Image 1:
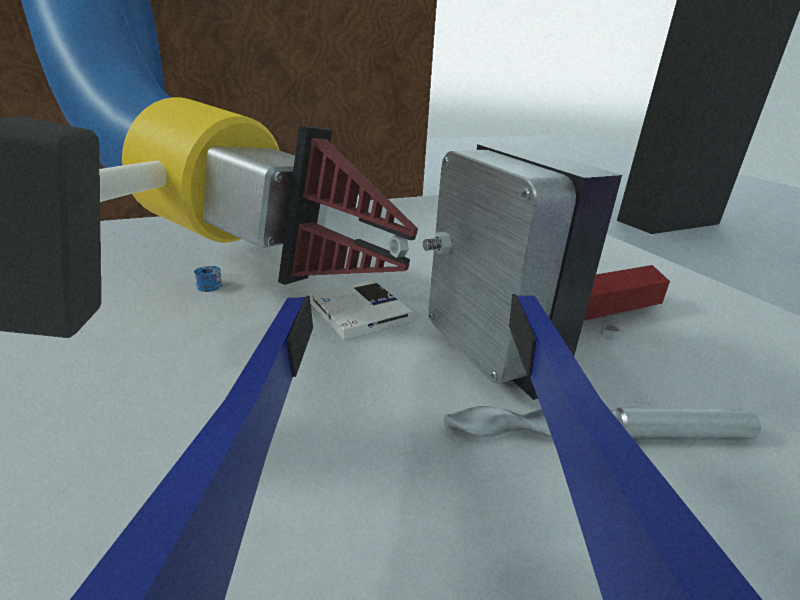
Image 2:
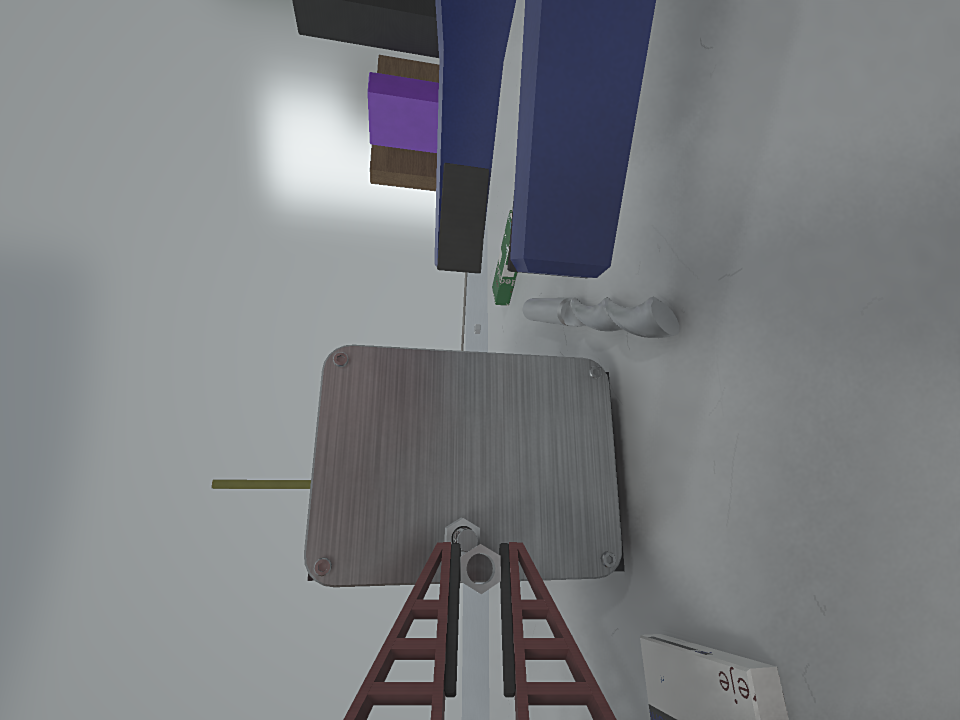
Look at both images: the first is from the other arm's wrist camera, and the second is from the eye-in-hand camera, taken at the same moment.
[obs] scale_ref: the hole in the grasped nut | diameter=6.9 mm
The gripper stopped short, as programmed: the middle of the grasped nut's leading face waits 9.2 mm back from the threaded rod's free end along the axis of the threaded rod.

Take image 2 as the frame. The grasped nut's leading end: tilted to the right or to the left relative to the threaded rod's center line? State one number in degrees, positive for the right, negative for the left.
+5.5
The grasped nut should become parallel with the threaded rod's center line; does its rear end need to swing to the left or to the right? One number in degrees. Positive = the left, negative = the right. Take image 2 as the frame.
-5.5
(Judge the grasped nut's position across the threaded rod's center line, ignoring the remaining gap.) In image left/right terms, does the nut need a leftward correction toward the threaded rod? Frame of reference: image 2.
Yes
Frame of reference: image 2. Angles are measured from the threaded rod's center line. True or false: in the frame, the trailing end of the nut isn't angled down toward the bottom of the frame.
True
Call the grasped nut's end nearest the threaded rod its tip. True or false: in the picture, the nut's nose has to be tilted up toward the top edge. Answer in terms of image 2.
True
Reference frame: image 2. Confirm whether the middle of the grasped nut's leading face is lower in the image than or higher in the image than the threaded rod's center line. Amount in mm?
Lower, 5.8 mm
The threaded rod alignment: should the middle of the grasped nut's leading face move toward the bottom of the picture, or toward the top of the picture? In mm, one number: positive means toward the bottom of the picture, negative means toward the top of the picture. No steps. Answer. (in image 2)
-5.8
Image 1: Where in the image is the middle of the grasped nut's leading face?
(403, 245)
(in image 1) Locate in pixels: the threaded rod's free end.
(425, 245)
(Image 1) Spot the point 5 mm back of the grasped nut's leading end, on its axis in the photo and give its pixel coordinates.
(394, 246)
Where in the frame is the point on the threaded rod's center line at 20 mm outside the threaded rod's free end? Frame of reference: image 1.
(388, 249)
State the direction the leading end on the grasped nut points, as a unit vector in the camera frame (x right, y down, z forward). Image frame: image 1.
[0.83, -0.13, 0.55]
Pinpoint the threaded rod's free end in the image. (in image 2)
(467, 540)
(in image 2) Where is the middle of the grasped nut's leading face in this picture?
(479, 568)
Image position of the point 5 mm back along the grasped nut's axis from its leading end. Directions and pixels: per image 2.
(480, 568)
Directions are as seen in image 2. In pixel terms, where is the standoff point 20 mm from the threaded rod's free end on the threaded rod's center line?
(481, 548)
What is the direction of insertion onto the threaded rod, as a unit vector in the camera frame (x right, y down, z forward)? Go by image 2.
[-0.19, 0.28, 0.94]
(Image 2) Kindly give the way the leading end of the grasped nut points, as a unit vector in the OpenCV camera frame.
[-0.09, 0.40, 0.91]
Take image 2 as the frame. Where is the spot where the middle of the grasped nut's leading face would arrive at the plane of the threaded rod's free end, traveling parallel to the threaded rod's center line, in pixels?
(472, 563)
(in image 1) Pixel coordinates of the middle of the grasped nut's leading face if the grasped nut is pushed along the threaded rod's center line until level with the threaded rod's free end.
(419, 243)
